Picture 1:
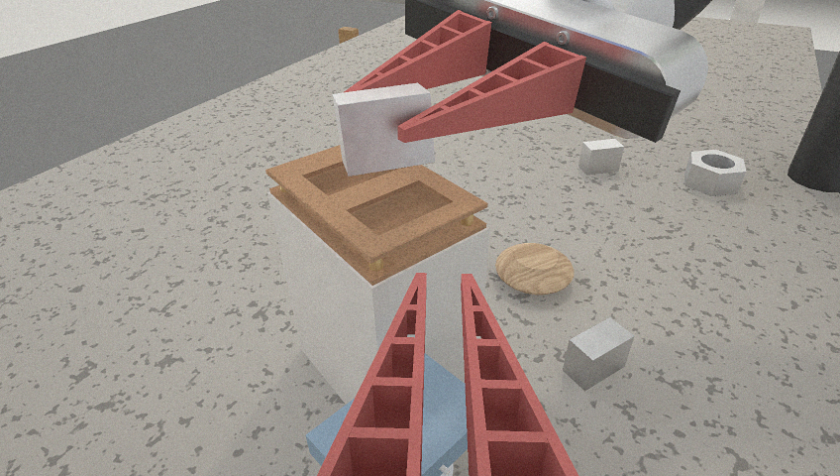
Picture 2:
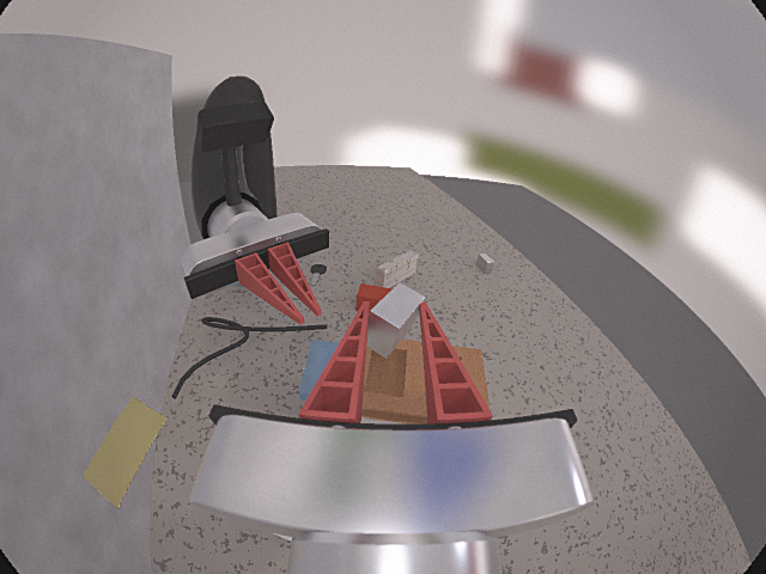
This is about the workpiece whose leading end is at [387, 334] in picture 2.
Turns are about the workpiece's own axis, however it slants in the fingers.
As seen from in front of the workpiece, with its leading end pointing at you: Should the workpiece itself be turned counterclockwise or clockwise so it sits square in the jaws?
clockwise
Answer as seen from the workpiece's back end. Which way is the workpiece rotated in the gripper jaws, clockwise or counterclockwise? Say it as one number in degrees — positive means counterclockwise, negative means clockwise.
-29
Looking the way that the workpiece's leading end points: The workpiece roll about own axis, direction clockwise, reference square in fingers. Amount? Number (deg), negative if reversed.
29
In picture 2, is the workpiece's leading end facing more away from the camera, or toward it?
away
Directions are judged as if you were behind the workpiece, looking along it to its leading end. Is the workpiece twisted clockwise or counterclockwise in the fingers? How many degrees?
29° clockwise
